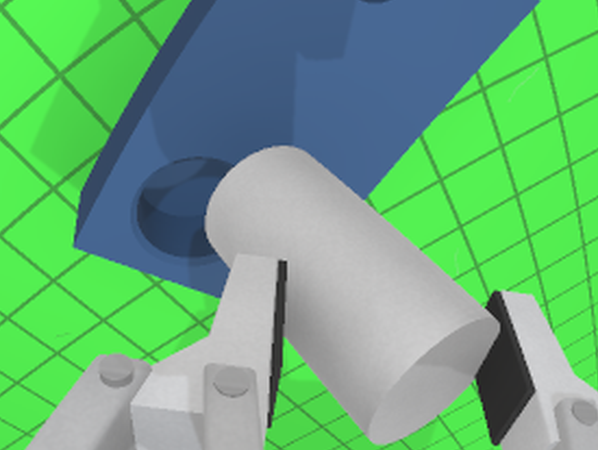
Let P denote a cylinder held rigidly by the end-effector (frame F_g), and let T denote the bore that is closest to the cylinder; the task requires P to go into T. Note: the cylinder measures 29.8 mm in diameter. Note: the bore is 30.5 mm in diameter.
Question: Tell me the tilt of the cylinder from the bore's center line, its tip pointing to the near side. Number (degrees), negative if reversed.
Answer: 6
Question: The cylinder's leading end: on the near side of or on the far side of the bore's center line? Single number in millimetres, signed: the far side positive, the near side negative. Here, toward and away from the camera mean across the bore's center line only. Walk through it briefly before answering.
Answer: Tip at (265, 205), bore at (195, 215)
Gap along the axis ≈ 16.7 mm
Pushed straight in, it lands at (253, 168)
Its miss has a component of 31.3 px to the near side
Scale that way ≈ 3.33 px/mm
Offset = 31.3 / 3.33 = 9.4 mm
=> -9.4
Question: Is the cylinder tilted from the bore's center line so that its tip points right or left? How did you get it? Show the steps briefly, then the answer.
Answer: Tip at (265, 205)
50 mm back along its center line: (412, 358)
If it were straight, that would be at (324, 379)
The difference has a component of 96.2 px right
At about 5.89 px/mm, that's 96.2 / 5.89 = 16.3 mm
Its tail end leans asin(16.3 / 50) = 19° that way, so its tip points left
=> Left
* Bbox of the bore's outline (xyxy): [136, 163, 254, 261]
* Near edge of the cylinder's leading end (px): (259, 151)
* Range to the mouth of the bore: 14.5 cm
